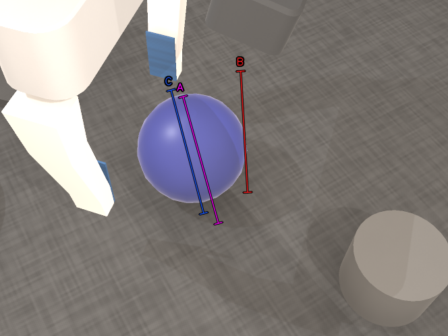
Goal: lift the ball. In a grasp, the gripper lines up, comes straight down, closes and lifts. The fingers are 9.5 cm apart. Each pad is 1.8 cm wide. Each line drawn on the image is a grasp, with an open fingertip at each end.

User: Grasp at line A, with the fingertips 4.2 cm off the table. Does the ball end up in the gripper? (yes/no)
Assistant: yes
